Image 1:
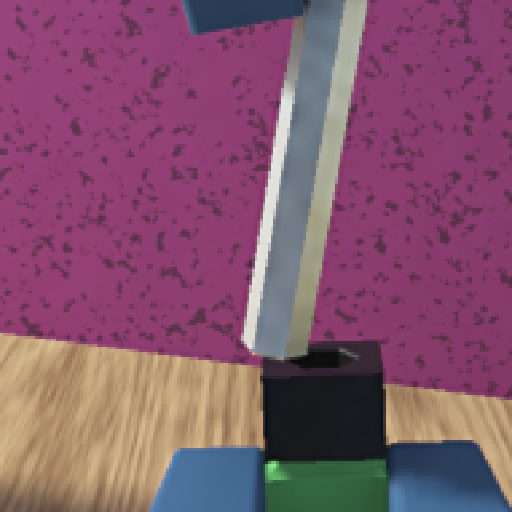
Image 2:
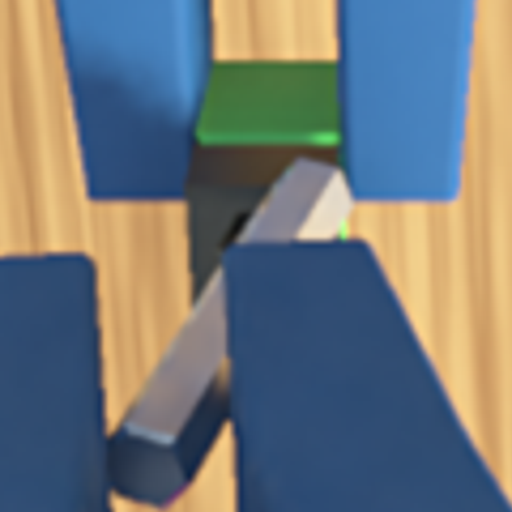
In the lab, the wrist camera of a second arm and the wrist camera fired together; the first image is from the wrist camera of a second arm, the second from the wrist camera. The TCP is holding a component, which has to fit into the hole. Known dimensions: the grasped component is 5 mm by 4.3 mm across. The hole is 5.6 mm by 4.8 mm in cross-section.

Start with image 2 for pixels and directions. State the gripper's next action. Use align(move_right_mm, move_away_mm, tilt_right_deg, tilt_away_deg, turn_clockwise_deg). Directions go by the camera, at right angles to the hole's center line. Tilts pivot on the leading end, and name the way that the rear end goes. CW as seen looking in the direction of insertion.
align(-2.8, 5.3, 11, -2, -11)
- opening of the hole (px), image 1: (321, 358)
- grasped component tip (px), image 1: (273, 351)
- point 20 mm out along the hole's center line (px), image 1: (312, 108)
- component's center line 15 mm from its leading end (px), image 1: (305, 159)
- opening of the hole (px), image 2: (261, 248)
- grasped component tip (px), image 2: (315, 192)
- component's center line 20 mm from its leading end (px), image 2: (224, 339)
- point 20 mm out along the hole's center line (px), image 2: (238, 402)
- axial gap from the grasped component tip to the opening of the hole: 2 mm
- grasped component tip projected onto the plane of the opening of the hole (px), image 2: (316, 178)
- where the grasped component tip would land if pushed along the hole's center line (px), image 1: (274, 378)
